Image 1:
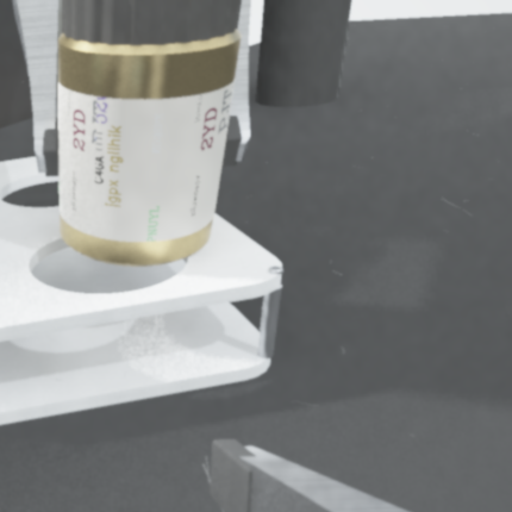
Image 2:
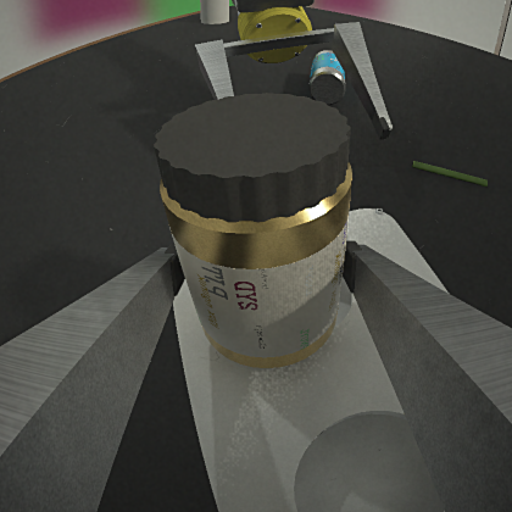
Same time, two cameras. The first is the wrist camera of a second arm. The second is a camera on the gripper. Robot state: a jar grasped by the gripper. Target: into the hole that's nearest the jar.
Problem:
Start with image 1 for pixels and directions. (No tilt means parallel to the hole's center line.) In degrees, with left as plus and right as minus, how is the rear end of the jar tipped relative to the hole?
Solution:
-4°
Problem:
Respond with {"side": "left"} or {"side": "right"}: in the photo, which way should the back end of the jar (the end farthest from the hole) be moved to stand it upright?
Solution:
{"side": "left"}
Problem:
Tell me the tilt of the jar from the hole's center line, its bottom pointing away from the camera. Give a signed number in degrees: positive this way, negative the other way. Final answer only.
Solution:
5
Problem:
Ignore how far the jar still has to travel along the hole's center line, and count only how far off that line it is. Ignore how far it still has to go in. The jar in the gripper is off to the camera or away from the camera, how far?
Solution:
Away from the camera, 15.6 mm.
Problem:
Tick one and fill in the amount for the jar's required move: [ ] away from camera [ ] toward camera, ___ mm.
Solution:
Toward camera, 15.6 mm
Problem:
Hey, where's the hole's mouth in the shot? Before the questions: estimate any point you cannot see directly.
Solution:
x=106, y=258
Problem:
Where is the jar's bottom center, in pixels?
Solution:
x=133, y=233
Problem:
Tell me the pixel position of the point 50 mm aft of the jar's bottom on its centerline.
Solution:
x=143, y=94
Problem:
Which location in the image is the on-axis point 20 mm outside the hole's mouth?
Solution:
x=104, y=204
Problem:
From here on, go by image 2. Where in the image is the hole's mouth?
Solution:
x=290, y=284
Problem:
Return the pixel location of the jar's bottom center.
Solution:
x=268, y=310
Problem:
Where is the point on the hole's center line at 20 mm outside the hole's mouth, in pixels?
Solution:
x=293, y=255
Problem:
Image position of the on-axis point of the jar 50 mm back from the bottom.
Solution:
x=259, y=216
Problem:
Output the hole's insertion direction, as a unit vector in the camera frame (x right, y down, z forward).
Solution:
[-0.04, 0.79, 0.61]
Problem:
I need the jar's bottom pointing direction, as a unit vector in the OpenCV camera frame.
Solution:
[0.04, 0.83, 0.55]
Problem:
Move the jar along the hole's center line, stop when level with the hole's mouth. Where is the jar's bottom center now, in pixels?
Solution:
x=268, y=314
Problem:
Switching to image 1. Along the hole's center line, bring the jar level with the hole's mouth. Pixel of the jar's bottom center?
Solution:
x=133, y=240
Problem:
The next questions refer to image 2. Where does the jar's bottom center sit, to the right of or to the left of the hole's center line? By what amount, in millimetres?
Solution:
Left, 8.7 mm
